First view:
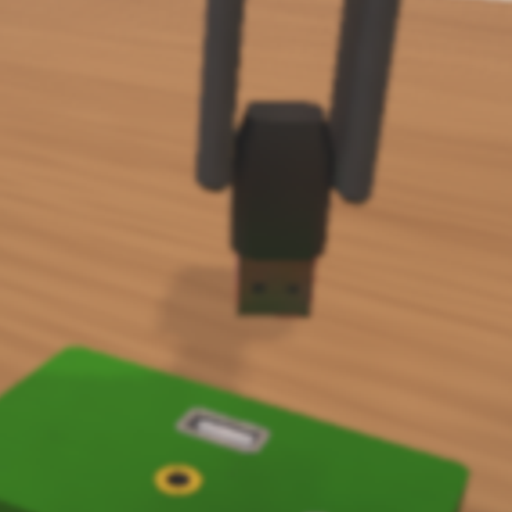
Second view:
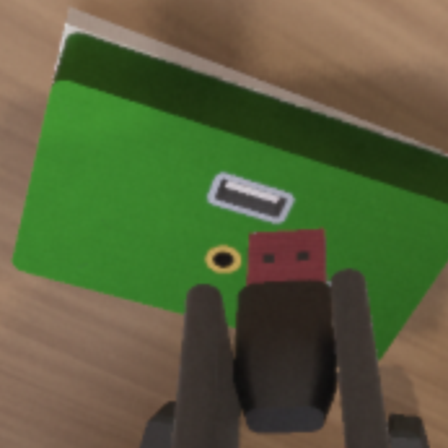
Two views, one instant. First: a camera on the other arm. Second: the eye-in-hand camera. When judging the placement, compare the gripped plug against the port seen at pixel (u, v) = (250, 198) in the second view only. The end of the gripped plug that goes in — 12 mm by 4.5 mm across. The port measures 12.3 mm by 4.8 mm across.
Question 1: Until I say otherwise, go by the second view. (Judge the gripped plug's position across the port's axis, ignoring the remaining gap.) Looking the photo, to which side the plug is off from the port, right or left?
Right
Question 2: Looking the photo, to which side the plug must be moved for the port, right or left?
Left
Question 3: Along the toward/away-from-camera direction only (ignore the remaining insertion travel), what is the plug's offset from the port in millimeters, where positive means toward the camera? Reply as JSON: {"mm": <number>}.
{"mm": 7.3}
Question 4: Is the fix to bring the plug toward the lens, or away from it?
Away from the lens, 7.3 mm.
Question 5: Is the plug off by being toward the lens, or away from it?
Toward the lens, 7.3 mm.
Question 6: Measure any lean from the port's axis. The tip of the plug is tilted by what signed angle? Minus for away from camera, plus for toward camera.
+8°
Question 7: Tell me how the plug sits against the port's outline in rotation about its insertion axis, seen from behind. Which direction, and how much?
Counterclockwise, 27 degrees
